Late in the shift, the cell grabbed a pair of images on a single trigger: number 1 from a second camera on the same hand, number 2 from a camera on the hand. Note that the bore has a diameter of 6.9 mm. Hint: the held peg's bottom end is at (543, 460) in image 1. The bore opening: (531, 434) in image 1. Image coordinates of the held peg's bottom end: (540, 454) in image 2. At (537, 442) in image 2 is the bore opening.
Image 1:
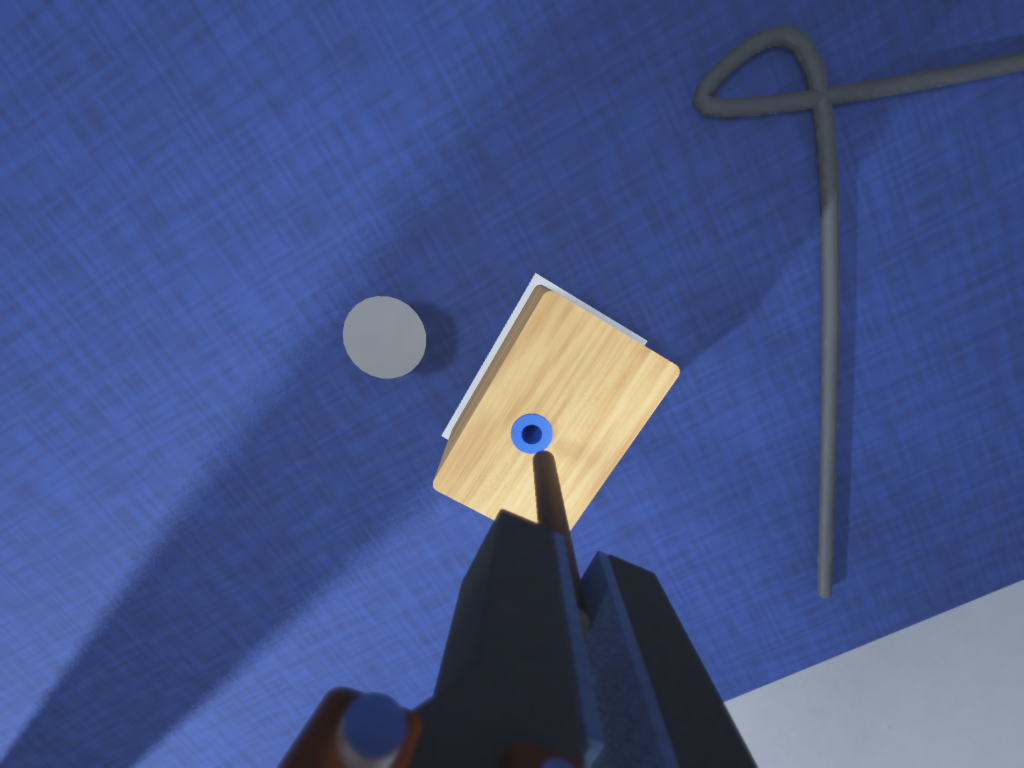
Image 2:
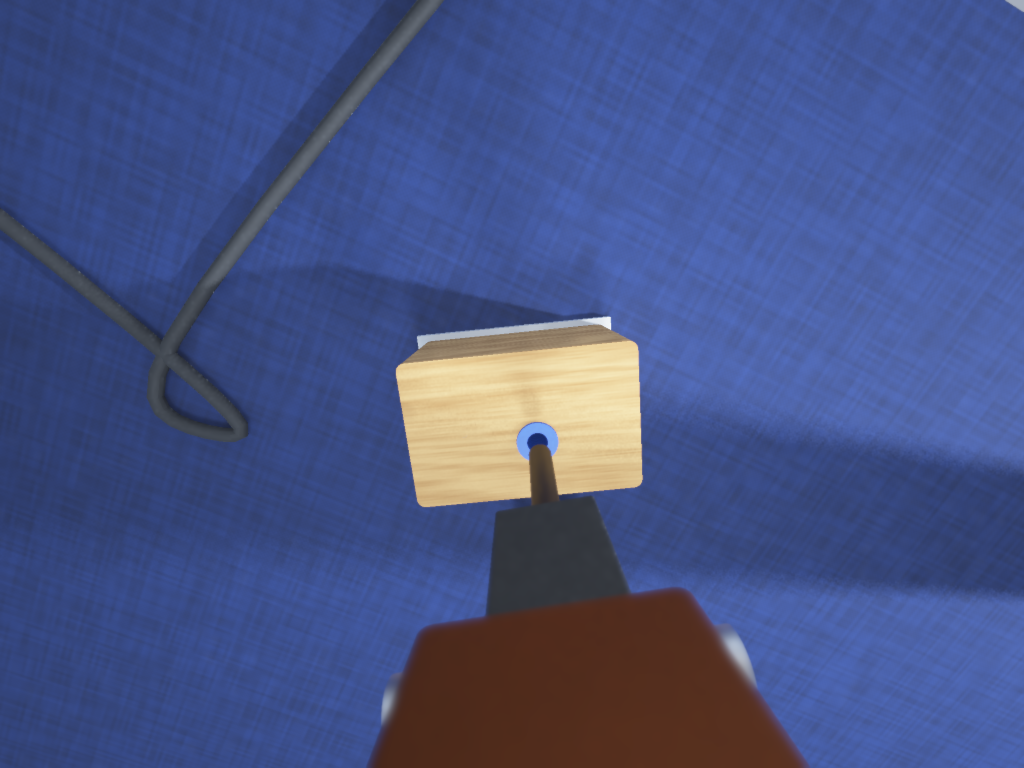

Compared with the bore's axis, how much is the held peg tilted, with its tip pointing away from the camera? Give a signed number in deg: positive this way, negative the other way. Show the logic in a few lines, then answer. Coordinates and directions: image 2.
If it were straight, the held peg would be seen about 23° from end-on
It's seen about 25° from end-on
Its rear end leans 25 - 23 = 2° away from the camera, so its tip points toward the camera
=> -2
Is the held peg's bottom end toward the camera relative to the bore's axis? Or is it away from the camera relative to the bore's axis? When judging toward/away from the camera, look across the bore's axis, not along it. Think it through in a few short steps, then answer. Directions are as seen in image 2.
Image 2: tip at (540, 454), bore at (537, 442)
Image 1: tip at (543, 460), bore at (531, 434)
Let g be the gap along the axis, d the offset away from image 2's camera, and s the offset to the right in image 2
s ≈ 0.1 mm
In image 2 it looks 3.5 mm out along the axis: 0.37 g + 0.93 d = 3.5
In image 1 it looks 7.9 mm out along the axis: 0.37 g - 0.51 d + 0.78 s = 7.9
Solving: g = 17.0 mm, d = -3.0 mm
=> Toward
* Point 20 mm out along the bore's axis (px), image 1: (535, 460)
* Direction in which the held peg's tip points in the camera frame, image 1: [0.01, -0.22, 0.97]
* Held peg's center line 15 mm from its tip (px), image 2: (542, 479)
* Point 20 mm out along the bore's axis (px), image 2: (542, 468)
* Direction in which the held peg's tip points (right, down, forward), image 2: [0.01, -0.27, 0.96]
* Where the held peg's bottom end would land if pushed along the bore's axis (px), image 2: (536, 434)
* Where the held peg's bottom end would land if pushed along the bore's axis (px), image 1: (539, 438)
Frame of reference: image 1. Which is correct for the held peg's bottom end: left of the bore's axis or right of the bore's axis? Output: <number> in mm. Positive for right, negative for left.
2.4
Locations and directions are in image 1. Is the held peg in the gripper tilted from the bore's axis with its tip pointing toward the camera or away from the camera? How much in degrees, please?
Away, 2°
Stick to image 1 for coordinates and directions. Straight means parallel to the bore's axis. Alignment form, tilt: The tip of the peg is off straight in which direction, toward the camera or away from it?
The tip is off straight by 2° away from the camera.
